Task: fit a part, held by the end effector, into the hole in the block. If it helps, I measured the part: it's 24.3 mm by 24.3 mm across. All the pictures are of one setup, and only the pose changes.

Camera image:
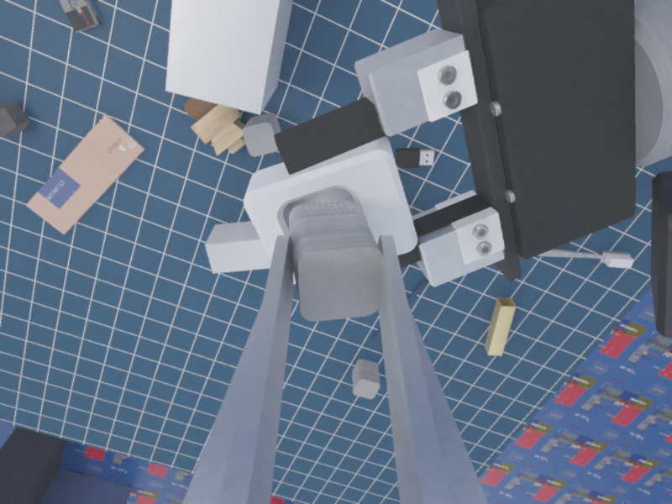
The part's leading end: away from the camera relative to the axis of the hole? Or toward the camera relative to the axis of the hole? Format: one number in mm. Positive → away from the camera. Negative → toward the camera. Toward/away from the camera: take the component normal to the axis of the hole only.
-0.3

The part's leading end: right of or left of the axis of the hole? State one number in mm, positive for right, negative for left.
0.1

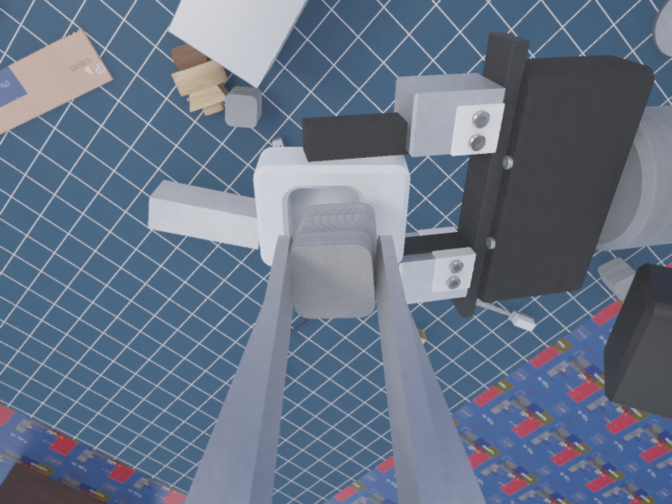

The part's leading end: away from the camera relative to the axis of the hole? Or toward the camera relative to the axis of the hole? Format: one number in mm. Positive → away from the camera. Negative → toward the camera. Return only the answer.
0.8

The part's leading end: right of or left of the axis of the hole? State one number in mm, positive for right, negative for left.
6.0

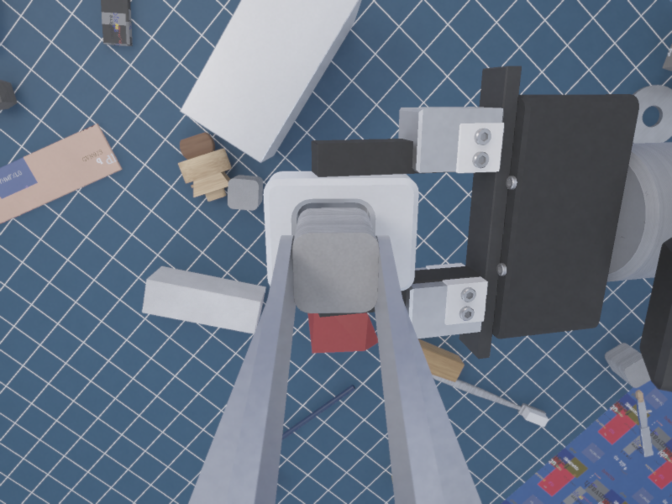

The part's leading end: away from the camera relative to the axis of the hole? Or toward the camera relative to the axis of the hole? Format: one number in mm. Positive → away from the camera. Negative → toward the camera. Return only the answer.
0.1

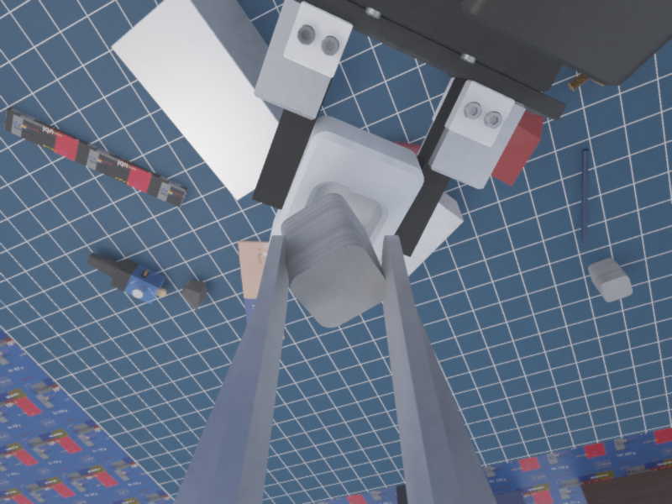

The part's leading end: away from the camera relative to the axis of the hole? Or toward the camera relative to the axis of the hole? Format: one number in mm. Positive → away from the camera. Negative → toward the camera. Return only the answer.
-2.7

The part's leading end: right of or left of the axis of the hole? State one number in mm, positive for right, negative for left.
-5.7

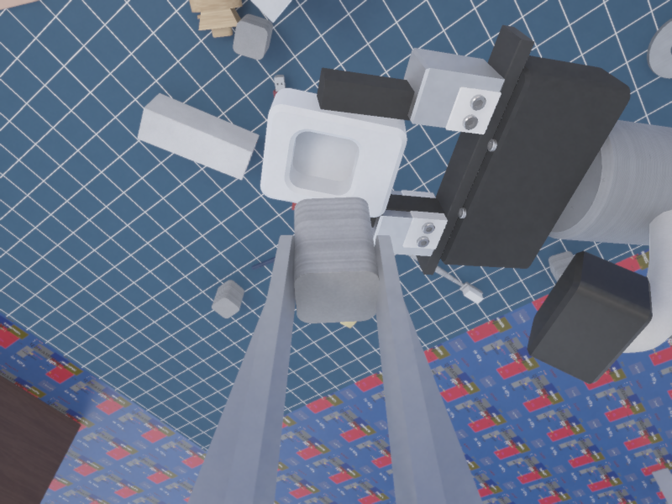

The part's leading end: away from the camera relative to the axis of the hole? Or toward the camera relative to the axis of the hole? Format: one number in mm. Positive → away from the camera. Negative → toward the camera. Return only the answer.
0.7

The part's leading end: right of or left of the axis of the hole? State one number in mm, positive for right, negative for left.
5.6

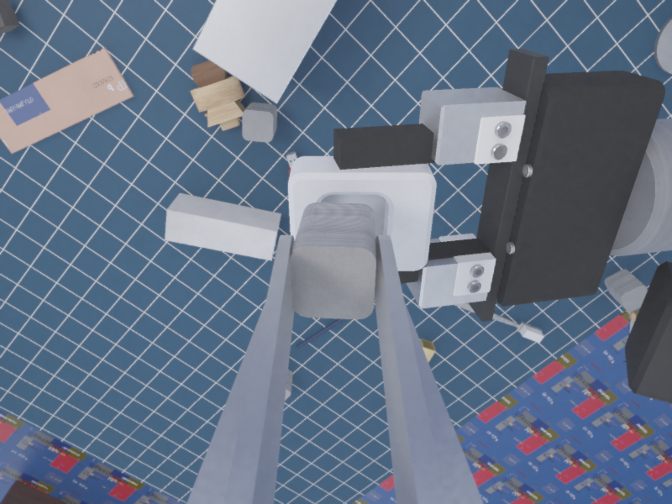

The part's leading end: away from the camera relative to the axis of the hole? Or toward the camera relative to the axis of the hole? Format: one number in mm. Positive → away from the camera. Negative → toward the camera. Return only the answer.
-5.0

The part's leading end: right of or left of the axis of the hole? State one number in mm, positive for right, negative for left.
-5.4
